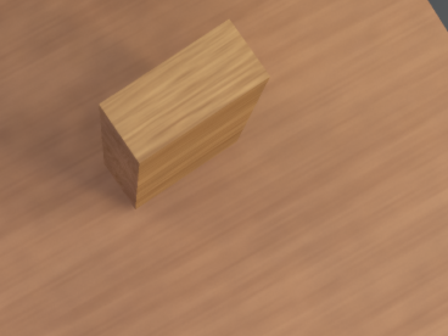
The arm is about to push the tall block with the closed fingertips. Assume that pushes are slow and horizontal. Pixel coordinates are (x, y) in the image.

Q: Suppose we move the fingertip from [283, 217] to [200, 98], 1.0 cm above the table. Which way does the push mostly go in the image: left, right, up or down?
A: up

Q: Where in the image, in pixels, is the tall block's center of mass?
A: [176, 125]

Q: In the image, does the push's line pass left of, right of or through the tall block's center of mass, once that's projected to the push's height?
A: Right of it

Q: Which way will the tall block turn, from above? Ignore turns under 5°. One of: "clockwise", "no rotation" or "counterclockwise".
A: counterclockwise
